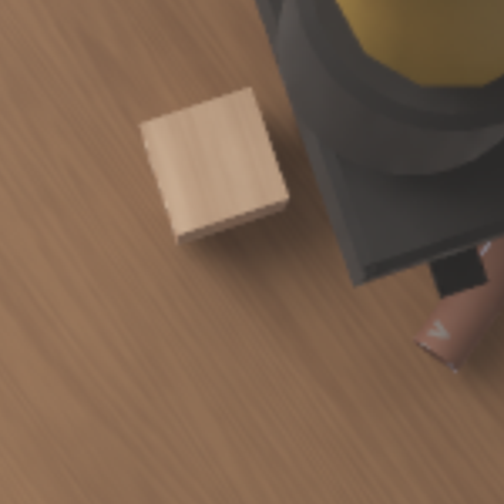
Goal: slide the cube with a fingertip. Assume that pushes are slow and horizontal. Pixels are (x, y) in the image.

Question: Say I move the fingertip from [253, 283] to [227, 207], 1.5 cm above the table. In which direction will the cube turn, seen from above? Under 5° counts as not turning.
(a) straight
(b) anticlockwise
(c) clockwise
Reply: a
